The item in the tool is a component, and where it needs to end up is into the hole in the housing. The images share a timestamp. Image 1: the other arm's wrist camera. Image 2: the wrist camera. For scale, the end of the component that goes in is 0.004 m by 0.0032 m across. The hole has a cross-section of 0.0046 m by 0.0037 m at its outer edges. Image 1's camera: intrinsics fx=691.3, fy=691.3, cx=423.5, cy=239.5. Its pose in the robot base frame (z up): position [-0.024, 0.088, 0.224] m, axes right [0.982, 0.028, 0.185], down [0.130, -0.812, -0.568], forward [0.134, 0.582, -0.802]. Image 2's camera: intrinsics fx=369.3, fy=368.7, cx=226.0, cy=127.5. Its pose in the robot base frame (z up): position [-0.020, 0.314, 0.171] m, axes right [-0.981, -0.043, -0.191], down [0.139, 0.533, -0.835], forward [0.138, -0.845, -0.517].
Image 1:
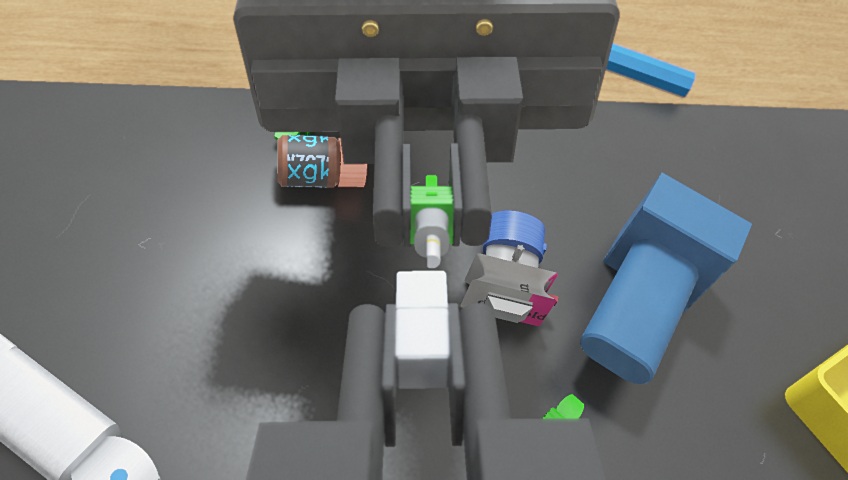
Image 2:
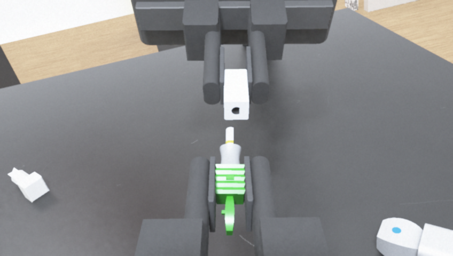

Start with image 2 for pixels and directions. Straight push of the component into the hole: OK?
Not yet. Swing the component's rear end 13 deg toward the viewer, pivoting on its tip. Shift the component 3 mm to the right and 1 mm toward the viewer. Then push it straight in.
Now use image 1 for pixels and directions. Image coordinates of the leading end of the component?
(432, 261)
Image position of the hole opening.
(421, 288)
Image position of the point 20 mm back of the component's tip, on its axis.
(431, 223)
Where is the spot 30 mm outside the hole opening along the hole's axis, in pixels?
(420, 206)
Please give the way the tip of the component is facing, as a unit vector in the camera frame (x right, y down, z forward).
[-0.01, 0.48, -0.88]
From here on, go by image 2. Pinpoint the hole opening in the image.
(236, 110)
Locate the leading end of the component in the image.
(230, 129)
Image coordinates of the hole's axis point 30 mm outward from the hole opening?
(238, 162)
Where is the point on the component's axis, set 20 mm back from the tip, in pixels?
(230, 172)
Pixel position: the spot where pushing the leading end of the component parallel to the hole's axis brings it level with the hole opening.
(230, 113)
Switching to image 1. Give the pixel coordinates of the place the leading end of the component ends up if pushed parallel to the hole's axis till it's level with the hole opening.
(433, 292)
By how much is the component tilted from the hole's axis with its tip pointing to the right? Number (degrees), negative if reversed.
-1
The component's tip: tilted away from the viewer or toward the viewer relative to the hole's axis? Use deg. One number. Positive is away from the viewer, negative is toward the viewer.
-13
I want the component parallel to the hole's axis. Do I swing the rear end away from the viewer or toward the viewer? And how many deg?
13 deg toward
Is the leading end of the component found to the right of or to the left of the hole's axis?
Right
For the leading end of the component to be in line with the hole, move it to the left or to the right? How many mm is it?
3 mm left
